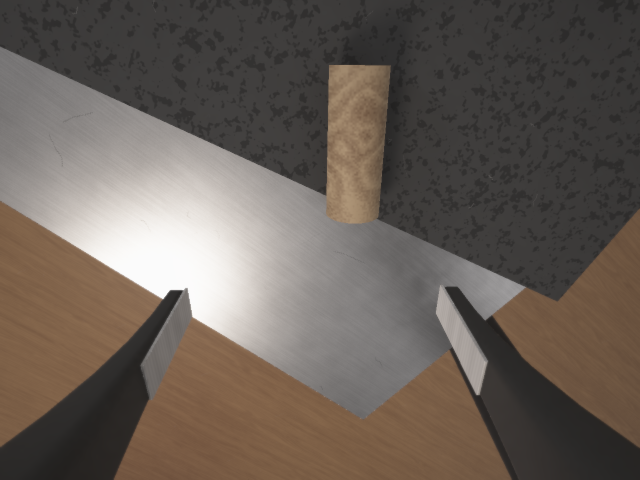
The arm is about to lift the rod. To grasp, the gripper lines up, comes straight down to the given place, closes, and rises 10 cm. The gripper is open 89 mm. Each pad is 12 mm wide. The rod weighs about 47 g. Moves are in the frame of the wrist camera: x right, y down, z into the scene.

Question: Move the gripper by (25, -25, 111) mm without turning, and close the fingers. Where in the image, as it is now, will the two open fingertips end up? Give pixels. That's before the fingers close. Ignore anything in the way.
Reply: (288, 235) and (423, 234)

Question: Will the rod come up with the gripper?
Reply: No.

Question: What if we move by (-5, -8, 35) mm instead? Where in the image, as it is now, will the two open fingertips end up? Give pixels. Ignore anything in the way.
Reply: (206, 270) and (402, 268)

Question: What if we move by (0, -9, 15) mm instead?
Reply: (204, 271) and (427, 269)

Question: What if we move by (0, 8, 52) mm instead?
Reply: (226, 300) and (405, 298)

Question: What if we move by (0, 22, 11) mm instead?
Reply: (200, 353) and (428, 350)

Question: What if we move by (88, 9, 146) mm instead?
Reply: (376, 282) and (494, 280)

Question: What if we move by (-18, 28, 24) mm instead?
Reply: (166, 359) and (376, 356)

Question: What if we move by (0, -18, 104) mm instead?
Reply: (246, 246) and (386, 244)
